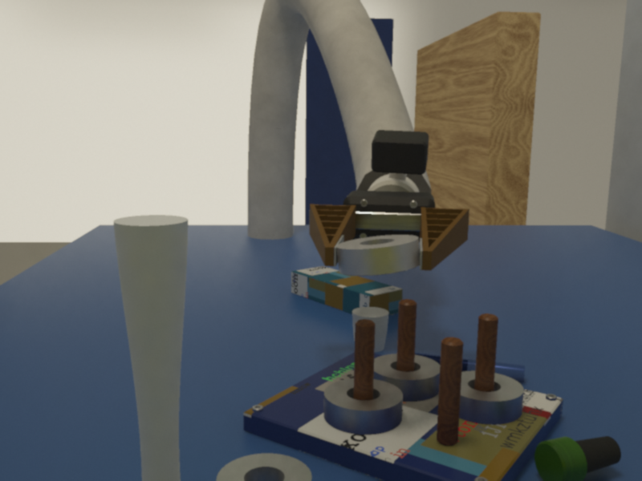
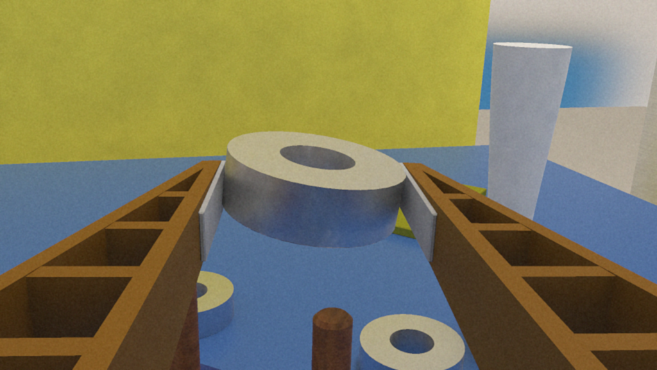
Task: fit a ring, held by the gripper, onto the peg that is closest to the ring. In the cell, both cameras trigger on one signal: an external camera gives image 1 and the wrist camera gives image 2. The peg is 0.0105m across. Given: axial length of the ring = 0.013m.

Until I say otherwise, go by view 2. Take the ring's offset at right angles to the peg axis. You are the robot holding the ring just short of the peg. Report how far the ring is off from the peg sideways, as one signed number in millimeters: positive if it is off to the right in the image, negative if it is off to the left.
-7 mm
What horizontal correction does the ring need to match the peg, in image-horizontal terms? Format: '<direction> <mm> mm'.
right 7 mm
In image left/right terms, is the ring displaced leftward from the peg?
Yes
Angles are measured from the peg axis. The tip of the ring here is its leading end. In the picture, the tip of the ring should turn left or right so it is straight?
right
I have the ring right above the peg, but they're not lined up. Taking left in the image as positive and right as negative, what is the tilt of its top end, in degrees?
-8°
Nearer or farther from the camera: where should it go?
farther
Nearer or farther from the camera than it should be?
nearer
